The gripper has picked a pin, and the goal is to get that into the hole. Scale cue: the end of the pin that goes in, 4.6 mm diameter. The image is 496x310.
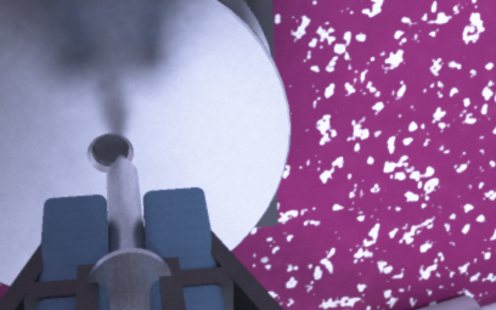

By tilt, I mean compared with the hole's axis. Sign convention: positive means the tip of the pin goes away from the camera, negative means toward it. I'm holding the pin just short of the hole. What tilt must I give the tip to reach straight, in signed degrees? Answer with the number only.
-11

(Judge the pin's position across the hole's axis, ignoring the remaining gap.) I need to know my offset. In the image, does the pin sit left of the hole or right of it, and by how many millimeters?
Right of it, 1.5 mm
